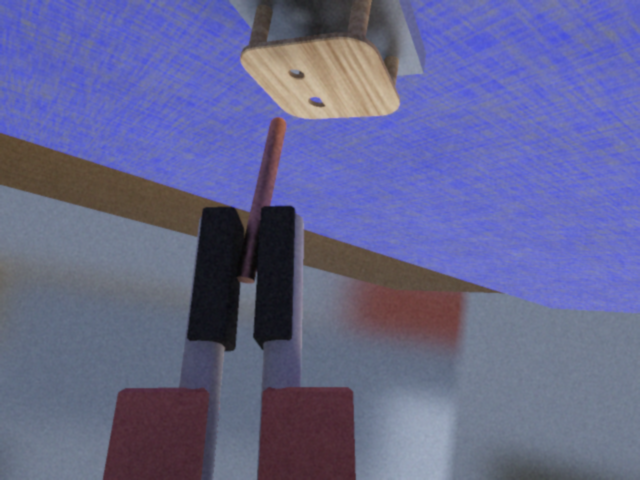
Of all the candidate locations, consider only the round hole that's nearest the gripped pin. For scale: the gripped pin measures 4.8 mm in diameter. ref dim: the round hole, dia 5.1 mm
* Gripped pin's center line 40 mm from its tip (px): (252, 246)

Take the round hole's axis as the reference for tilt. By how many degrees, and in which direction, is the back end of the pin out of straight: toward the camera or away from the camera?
13°, toward the camera

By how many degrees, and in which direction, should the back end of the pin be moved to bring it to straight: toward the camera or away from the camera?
13°, away from the camera
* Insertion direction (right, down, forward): [0.16, -0.97, 0.20]
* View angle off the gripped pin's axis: 52°
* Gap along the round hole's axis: 16.8 mm
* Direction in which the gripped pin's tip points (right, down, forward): [0.14, -0.90, 0.41]
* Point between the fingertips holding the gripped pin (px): (252, 218)
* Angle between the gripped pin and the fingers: 8°
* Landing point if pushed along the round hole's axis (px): (290, 66)
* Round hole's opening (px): (296, 74)
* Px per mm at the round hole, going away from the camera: 1.8
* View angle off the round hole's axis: 60°
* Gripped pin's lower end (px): (279, 119)
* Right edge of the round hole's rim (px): (304, 76)
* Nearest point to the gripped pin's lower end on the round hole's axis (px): (286, 126)

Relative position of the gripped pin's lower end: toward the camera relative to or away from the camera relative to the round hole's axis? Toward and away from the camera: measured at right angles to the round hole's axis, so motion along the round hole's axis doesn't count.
Toward

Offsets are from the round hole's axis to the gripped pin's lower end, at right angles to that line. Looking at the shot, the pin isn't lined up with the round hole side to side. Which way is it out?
Left

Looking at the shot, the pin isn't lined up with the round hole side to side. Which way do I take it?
Right
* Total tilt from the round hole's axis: 13°
